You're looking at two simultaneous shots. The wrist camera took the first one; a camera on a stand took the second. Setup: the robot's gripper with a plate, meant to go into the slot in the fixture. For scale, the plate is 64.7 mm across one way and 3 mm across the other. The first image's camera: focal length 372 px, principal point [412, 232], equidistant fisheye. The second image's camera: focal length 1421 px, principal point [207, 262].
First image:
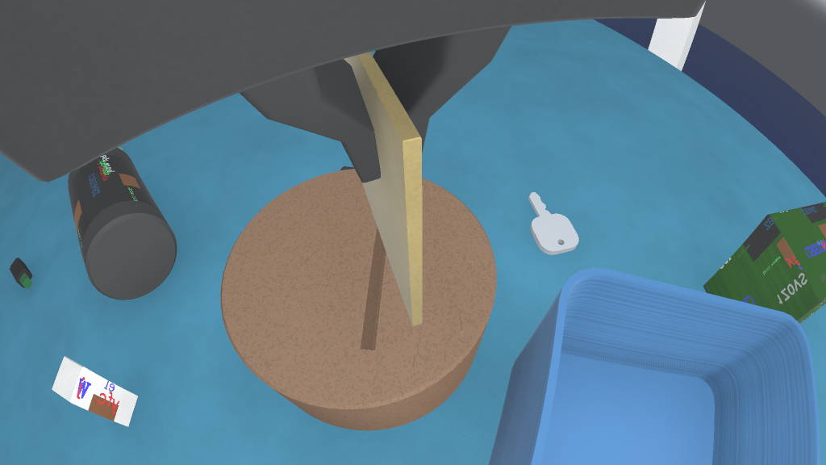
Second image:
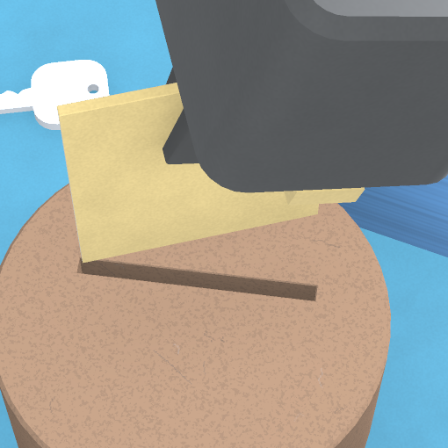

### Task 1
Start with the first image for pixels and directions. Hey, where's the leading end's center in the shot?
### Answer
[387, 241]

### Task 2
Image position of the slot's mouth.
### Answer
[377, 265]

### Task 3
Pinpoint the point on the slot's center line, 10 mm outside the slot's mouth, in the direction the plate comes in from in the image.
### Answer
[374, 250]

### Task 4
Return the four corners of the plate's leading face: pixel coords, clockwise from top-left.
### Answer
[361, 180], [369, 179], [422, 323], [412, 326]

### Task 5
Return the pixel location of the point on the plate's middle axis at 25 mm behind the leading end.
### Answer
[380, 189]

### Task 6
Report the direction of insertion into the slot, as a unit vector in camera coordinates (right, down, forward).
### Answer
[0.02, 0.62, 0.79]

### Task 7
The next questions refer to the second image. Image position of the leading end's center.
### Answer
[200, 234]

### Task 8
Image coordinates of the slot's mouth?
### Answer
[196, 278]

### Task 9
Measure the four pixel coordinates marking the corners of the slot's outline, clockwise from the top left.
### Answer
[79, 257], [316, 285], [314, 300], [76, 272]

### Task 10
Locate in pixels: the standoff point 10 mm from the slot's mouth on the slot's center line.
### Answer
[195, 260]

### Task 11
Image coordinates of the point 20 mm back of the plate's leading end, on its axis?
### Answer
[199, 193]

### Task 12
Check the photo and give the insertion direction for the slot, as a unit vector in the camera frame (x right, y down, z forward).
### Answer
[0.00, 0.50, 0.87]

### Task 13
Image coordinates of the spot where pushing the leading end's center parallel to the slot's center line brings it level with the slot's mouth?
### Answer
[200, 263]

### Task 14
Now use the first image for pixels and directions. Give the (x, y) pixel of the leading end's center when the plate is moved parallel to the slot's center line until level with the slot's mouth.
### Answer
[390, 267]

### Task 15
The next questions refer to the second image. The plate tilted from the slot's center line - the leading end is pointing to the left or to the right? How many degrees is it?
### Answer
0.0 deg

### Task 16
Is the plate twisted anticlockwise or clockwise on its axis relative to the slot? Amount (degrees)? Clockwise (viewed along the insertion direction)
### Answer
21.3 deg anticlockwise

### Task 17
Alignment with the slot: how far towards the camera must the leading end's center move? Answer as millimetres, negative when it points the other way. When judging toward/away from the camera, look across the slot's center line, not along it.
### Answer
5

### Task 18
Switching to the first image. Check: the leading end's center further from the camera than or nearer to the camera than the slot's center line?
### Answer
Nearer

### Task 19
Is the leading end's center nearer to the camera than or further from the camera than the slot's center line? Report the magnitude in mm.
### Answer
2 mm nearer
